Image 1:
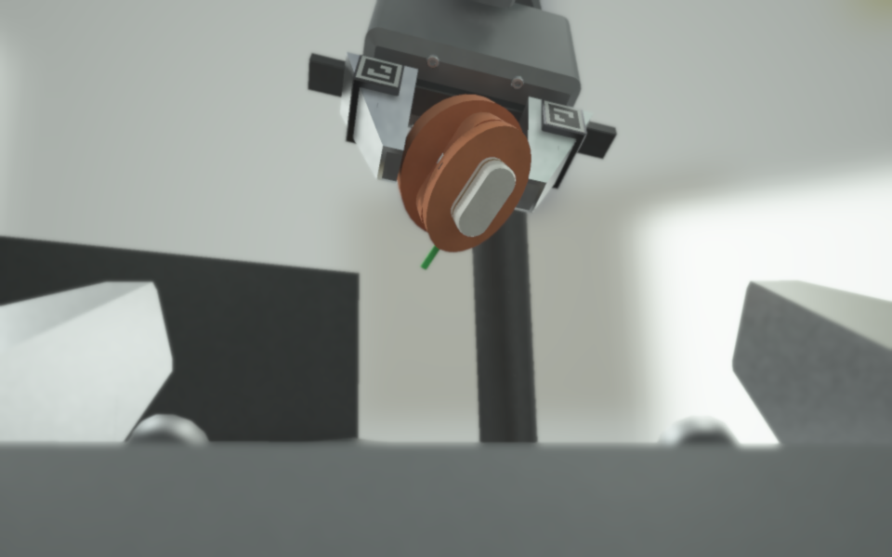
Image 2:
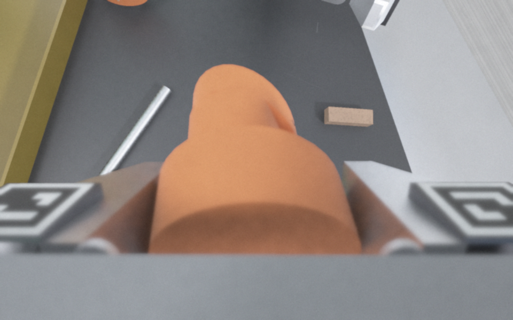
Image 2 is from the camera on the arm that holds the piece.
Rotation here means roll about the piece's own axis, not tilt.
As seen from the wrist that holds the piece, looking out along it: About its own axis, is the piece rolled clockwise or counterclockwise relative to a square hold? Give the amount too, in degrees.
20° counterclockwise
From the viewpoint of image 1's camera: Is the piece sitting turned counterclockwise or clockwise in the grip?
Clockwise
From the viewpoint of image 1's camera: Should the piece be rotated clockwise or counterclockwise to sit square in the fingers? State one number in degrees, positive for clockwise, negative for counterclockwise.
-20
